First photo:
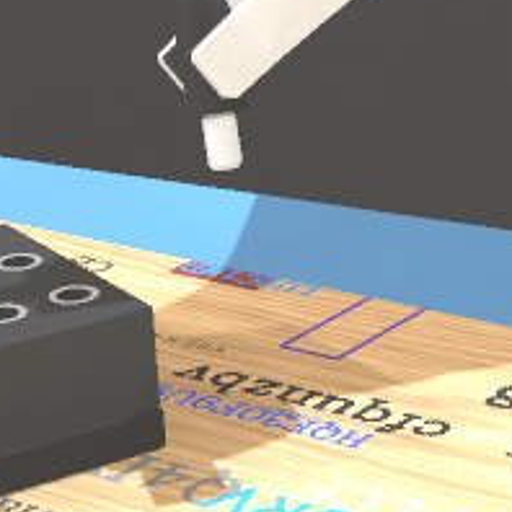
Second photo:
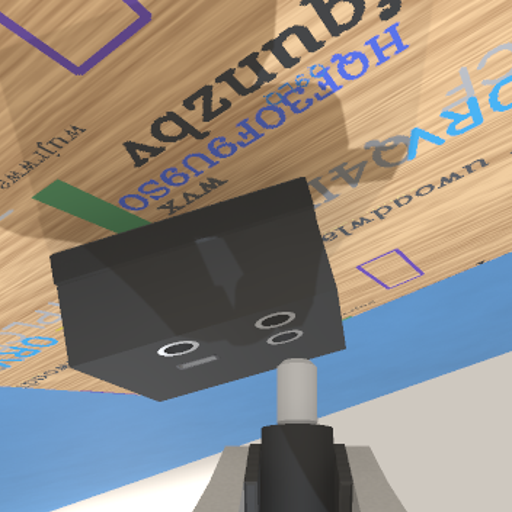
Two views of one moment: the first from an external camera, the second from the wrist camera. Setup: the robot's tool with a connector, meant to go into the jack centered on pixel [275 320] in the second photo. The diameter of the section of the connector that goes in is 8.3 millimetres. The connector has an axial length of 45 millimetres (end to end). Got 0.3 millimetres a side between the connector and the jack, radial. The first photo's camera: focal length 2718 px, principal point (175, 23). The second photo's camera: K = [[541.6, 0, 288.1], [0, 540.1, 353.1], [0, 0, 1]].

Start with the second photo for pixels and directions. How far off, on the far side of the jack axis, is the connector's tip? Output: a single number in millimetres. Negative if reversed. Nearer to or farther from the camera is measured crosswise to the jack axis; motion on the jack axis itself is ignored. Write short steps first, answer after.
The second photo: tip at (296, 361), jack at (275, 320)
The first photo: tip at (226, 168), jack at (73, 294)
Let g be the gap along the axis, d the offset away from the second photo's camera, and s the offset to the right in the second photo
s ≈ 2.5 mm
In the second photo it looks 9.5 mm out along the axis: 0.95 g + 0.32 d = 9.5
In the first photo it looks 39.8 mm across the axis (right is positive): -0.93 d + 0.37 s = 39.8
Solving: g = 24.1 mm, d = -41.8 mm
=> -41.8
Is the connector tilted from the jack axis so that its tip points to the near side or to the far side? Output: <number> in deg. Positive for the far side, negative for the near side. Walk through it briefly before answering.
If it were straight, the connector would be seen about 76° from end-on
It's seen about 75° from end-on
Its tail end leans 76 - 75 = 1° to the near side, so its tip points to the far side
=> 1
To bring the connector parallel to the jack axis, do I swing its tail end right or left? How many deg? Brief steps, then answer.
Tip at (296, 361)
30 mm back along its center line: (297, 510)
If it were straight, that would be at (335, 505)
The difference has a component of 38.3 px left
At about 5.14 px/mm, that's 38.3 / 5.14 = 7.5 mm
Its tail end leans asin(7.5 / 30) = 14° that way, so its tip points right
=> 14° right
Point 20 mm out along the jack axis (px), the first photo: (67, 216)
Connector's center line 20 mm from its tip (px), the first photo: (213, 88)
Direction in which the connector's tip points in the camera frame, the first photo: [0.16, 0.99, 0.02]
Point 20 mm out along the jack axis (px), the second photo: (292, 384)
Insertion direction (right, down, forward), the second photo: [-0.25, -0.93, 0.26]
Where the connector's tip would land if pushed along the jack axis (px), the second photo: (269, 259)
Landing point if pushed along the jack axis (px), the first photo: (232, 261)
